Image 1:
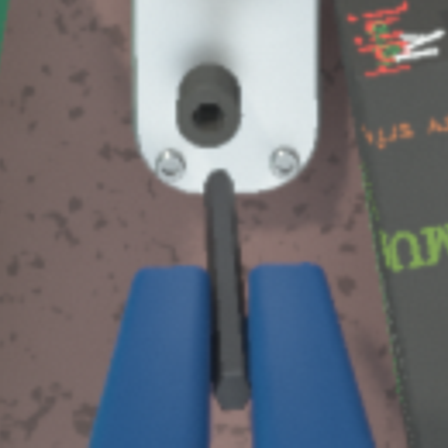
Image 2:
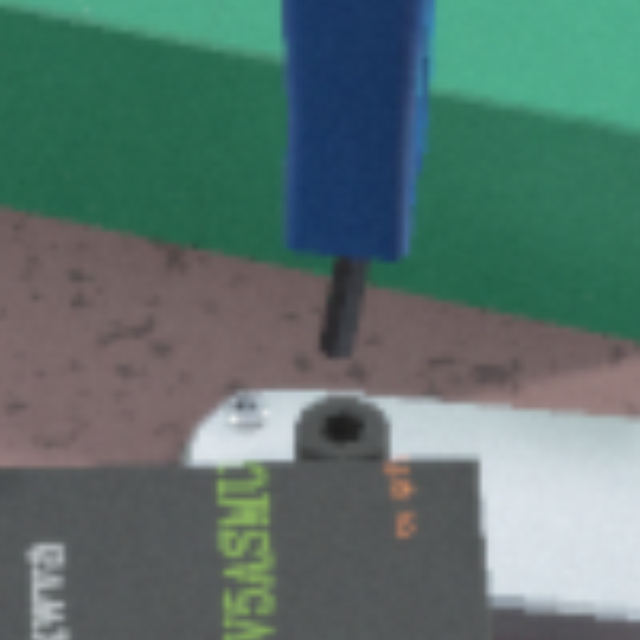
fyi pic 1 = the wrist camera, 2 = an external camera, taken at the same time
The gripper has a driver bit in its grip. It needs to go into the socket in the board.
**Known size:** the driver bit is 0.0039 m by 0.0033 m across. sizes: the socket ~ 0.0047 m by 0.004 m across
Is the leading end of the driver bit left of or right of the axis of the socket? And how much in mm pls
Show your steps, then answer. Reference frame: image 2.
Tip at (335, 348), socket at (342, 425)
Gap along the axis ≈ 11.8 mm
Pushed straight in, it lands at (334, 435)
Its miss has a component of 8.3 px left
Scale that way ≈ 10.23 px/mm
Offset = 8.3 / 10.23 = 0.8 mm
Answer: left, 0.8 mm
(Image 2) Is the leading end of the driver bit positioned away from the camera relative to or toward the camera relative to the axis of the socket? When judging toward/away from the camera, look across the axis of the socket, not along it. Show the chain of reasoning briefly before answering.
Image 2: tip at (335, 348), socket at (342, 425)
Image 1: tip at (218, 182), socket at (208, 118)
Let g be the gap along the axis, d the offset away from image 2's camera, and s the offset to the right in image 2
s ≈ -0.8 mm
In image 2 it looks 7.5 mm out along the axis: 0.72 g + 0.7 d = 7.5
In image 1 it looks 1.4 mm across the axis (right is positive): -0.99 d - 0.13 s = 1.4
Solving: g = 11.7 mm, d = -1.3 mm
Answer: toward
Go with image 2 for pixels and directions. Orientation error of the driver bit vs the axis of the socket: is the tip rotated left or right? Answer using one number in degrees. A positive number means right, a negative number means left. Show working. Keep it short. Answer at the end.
Tip at (335, 348)
10 mm back along its center line: (349, 277)
If it were straight, that would be at (337, 272)
The difference has a component of 12.0 px right
At about 10.49 px/mm, that's 12.0 / 10.49 = 1.1 mm
Its tail end leans asin(1.1 / 10) = 6° that way, so its tip points left
Answer: -6
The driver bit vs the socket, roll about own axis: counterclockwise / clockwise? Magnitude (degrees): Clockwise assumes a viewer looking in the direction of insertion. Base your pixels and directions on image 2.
Can't tell exactly from this view: somewhere between 13° clockwise and 17° counterclockwise. I'd look again from closer, or from another side.
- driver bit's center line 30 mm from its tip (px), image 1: (231, 371)
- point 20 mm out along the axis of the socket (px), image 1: (206, 226)
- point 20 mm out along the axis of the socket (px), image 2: (345, 277)
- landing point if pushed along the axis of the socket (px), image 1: (218, 122)
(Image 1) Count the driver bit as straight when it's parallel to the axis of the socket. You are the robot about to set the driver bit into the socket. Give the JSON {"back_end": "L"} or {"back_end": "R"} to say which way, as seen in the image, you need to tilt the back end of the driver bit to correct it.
{"back_end": "L"}
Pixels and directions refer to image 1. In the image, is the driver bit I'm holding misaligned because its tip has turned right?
No
